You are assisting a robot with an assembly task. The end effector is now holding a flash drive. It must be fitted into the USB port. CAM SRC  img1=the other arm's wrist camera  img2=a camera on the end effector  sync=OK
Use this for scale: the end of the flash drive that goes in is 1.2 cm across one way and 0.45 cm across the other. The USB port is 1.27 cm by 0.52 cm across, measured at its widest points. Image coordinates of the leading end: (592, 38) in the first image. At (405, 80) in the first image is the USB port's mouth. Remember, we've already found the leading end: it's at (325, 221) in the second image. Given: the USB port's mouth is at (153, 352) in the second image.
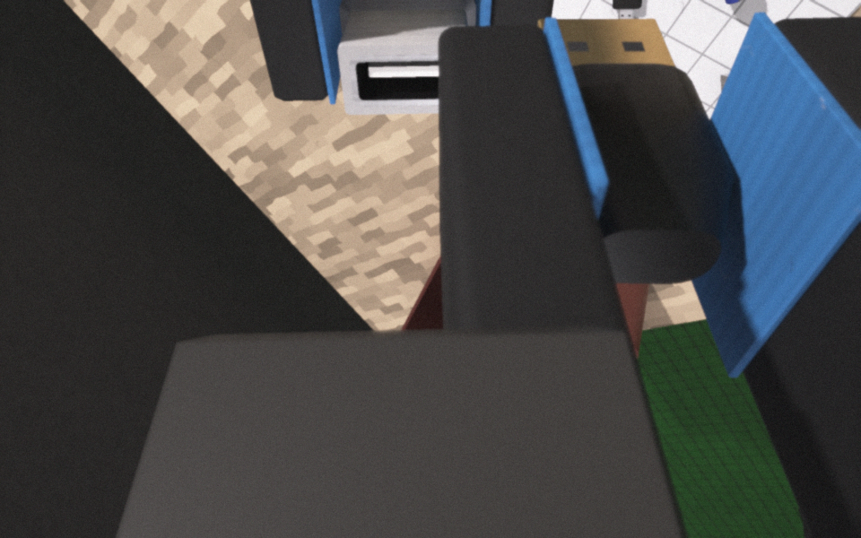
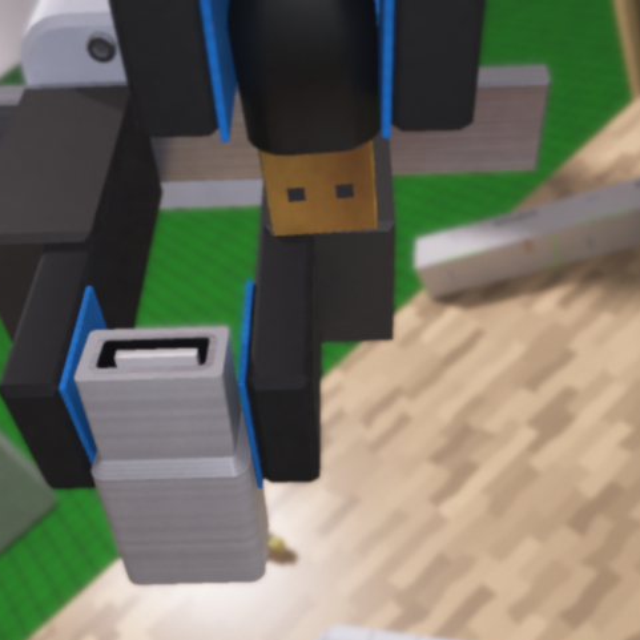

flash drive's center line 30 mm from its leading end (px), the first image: (650, 251)
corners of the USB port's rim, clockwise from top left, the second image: (104, 340), (210, 337), (205, 365), (94, 368)
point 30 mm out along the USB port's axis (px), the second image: (94, 102)
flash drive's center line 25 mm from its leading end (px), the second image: (300, 7)
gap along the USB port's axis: 11 mm
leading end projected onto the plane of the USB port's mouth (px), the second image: (329, 300)
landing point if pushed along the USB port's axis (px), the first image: (573, 3)

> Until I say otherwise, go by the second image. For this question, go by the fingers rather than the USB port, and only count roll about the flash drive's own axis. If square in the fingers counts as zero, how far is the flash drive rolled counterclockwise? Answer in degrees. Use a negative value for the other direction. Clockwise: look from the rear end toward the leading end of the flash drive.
+0.3

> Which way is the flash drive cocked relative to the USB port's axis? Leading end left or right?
right

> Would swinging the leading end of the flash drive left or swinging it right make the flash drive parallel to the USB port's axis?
left

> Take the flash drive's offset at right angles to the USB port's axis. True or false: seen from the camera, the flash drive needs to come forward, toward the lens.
True

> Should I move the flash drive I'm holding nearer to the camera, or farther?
I should move it nearer.

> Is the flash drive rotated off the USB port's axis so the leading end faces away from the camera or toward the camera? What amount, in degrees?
away, 7.6°

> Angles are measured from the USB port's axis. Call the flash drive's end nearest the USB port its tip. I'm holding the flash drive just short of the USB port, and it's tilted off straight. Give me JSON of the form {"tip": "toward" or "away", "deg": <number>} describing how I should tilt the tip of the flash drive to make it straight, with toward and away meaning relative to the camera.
{"tip": "toward", "deg": 7.6}
